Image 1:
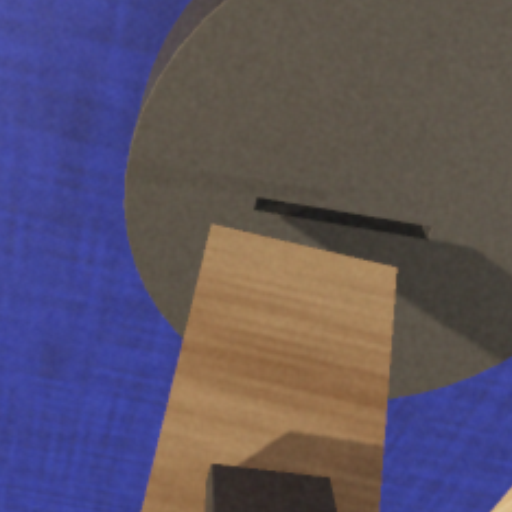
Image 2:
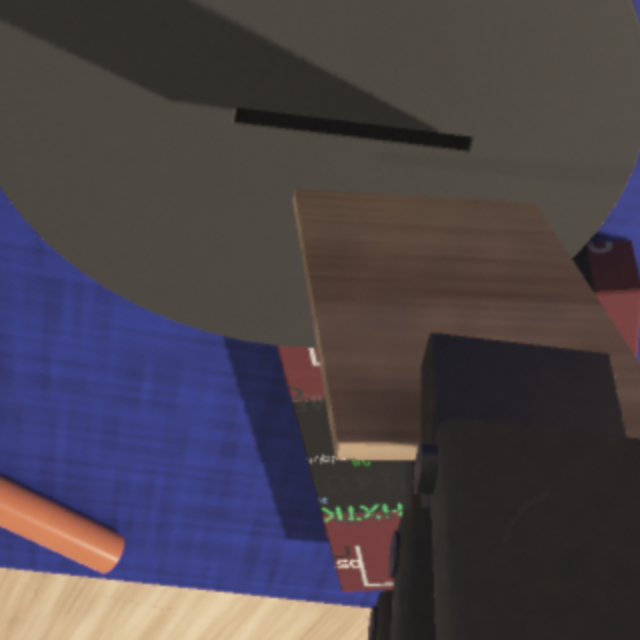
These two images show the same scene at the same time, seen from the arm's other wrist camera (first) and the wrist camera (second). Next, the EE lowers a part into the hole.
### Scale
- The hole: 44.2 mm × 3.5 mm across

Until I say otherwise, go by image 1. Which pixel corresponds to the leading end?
(303, 248)
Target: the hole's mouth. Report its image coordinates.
(343, 219)
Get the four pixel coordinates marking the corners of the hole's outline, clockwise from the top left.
(257, 197), (432, 227), (427, 239), (254, 210)
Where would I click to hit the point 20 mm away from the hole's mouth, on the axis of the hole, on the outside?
(353, 263)
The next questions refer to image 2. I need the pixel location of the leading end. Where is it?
(416, 202)
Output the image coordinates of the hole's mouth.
(353, 130)
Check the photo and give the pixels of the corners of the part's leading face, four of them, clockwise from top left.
(294, 188), (534, 202), (532, 214), (292, 201)
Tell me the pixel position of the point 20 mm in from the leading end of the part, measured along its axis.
(437, 253)
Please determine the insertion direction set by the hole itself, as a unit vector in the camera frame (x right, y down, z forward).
[-0.01, -0.67, 0.74]
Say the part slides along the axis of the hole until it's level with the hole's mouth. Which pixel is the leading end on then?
(415, 139)
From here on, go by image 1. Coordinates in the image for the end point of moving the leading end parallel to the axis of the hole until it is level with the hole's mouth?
(298, 210)
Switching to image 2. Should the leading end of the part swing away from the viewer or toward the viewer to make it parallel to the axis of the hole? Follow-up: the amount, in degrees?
18° toward
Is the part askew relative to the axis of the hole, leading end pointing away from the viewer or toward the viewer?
Away
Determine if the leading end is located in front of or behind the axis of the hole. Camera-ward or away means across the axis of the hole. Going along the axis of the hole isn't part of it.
Behind
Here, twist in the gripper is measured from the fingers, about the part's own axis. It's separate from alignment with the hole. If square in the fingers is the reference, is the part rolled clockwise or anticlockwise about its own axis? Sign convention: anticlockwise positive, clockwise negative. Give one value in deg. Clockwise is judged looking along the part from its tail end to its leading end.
-1
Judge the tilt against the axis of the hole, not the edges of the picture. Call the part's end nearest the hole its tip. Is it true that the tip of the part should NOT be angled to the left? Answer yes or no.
yes
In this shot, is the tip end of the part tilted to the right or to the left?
It's tilted to the left.
